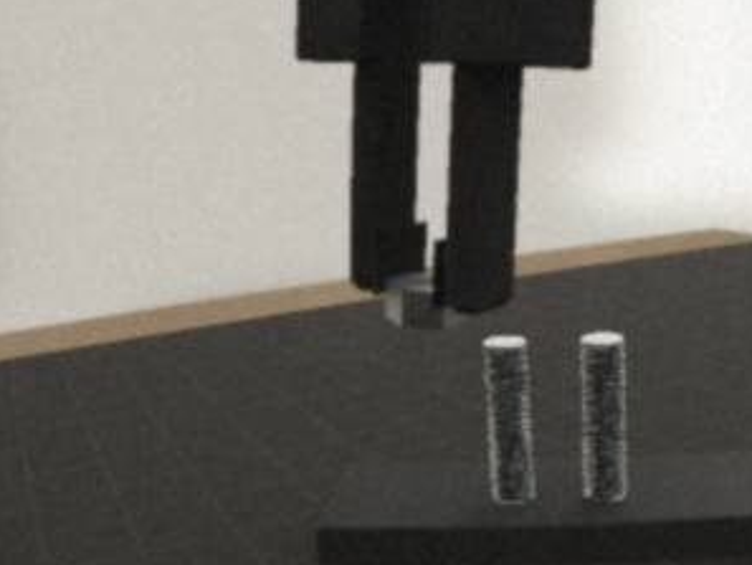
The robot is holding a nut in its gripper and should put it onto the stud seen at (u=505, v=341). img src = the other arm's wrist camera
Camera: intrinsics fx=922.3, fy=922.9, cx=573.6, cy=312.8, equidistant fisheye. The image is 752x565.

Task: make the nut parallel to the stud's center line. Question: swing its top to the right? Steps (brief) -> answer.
Bottom at (427, 319)
10 mm back along its center line: (428, 275)
If it were straight, that would be at (424, 274)
The difference has a component of 3.7 px to the right
At about 4.58 px/mm, that's 3.7 / 4.58 = 0.8 mm
Its top leans asin(0.8 / 10) = 5° that way, so its bottom points to the left
=> no
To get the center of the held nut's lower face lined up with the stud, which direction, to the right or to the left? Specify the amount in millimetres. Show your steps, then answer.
Bottom at (427, 319), stud at (505, 341)
Gap along the axis ≈ 6.1 mm
Pushed straight on, it lands at (429, 346)
Its miss has a component of 75.9 px to the left
Scale that way ≈ 4.5 px/mm
Offset = 75.9 / 4.5 = 16.9 mm
=> 16.9 mm right
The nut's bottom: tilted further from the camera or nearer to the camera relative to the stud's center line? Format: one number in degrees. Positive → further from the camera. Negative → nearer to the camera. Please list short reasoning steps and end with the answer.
If it were straight, the nut would be seen about 78° from end-on
It's seen about 74° from end-on
Its top leans 78 - 74 = 4° nearer to the camera, so its bottom points further from the camera
=> 4
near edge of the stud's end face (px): (506, 346)
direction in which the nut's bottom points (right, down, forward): [-0.06, 0.97, 0.26]
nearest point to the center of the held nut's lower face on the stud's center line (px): (503, 314)
